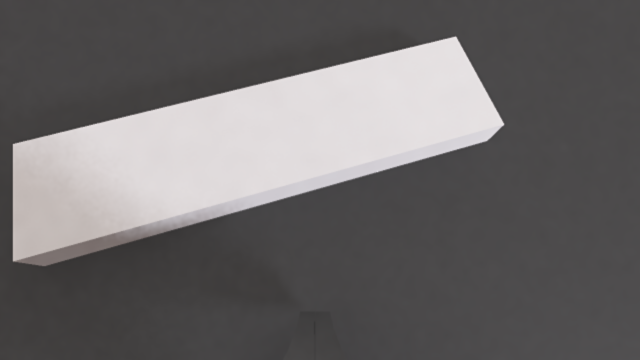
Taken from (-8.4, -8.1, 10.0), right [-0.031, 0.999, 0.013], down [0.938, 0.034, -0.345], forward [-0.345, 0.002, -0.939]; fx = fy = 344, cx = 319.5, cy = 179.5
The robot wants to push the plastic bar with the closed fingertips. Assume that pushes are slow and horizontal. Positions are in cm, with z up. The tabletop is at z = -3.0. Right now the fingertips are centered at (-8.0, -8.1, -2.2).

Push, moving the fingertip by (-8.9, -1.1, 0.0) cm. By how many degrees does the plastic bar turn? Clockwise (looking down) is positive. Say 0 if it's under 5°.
-28

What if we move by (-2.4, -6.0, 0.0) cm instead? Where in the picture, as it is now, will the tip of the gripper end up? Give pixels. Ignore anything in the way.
(147, 240)

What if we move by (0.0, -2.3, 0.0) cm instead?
(245, 317)

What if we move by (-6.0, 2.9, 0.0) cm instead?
(396, 155)
